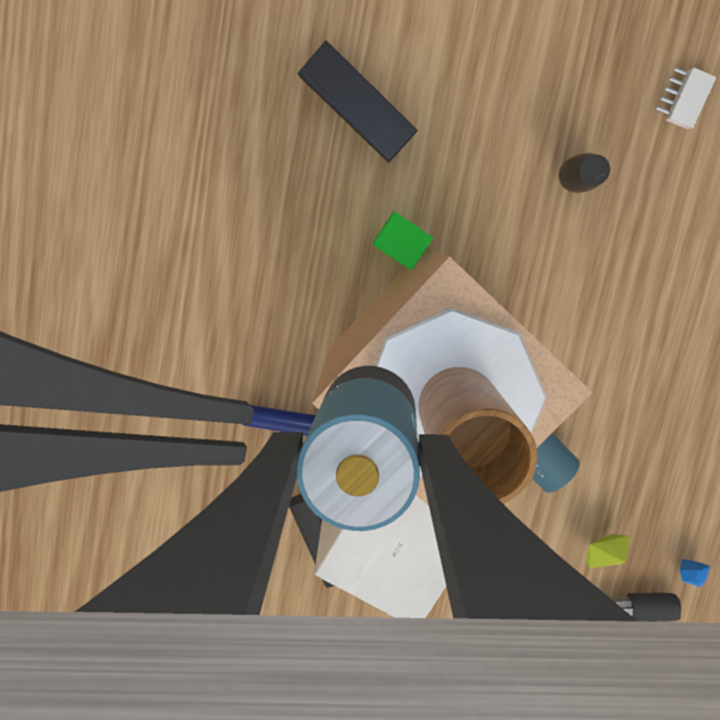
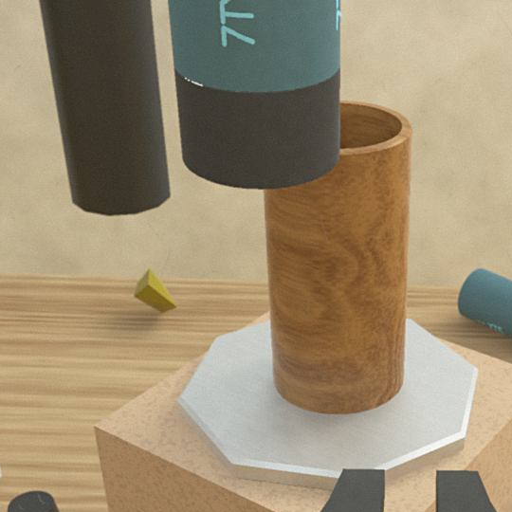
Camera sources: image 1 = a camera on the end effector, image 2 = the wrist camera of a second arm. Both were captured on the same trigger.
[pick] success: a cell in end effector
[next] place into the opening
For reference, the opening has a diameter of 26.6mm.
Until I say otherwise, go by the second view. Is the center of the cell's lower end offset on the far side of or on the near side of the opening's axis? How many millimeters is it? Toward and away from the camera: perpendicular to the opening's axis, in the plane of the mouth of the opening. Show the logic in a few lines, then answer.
The second view: leading end at (261, 156), opening at (336, 124)
The first view: leading end at (369, 410), opening at (485, 459)
Let g be the gap along the axis, d the offset away from the second view's camera, and s the offset to the right in the second view
s ≈ -13.8 mm
In the second view it looks -5.2 mm out along the axis: 0.94 g + 0.34 d + 0.01 s = -5.2
In the first view it looks -22.7 mm across the axis (right is positive): 0.84 d - 0.54 s = -22.7
Solving: g = 7.6 mm, d = -35.9 mm
=> 35.9 mm to the near side
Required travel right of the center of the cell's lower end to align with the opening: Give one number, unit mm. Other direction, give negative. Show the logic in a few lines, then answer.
Leading end at (261, 156), opening at (336, 124)
Gap along the axis ≈ 7.5 mm
Pushed straight in, it lands at (263, 197)
Its miss has a component of 74.3 px left
Scale that way ≈ 5.39 px/mm
Offset = 74.3 / 5.39 = 13.8 mm
=> 13.8
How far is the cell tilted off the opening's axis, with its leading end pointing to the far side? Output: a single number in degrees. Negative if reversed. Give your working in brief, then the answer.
Leading end at (261, 156)
20 mm back along its center line: (256, 36)
If it were straight, that would be at (255, 34)
The difference has a component of 1.8 px to the near side
At about 1.77 px/mm, that's 1.8 / 1.77 = 1.0 mm
Its rear end leans asin(1.0 / 20) = 3° that way, so its leading end points to the far side
=> 3
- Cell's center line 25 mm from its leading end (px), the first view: (364, 437)
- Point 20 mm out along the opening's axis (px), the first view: (498, 484)
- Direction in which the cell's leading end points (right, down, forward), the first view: [0.06, -0.20, 0.98]
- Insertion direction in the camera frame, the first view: [0.01, -0.19, 0.98]
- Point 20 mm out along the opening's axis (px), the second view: (335, 23)
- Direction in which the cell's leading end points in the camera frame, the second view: [-0.05, 0.81, 0.59]
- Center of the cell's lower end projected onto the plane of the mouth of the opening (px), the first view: (369, 403)
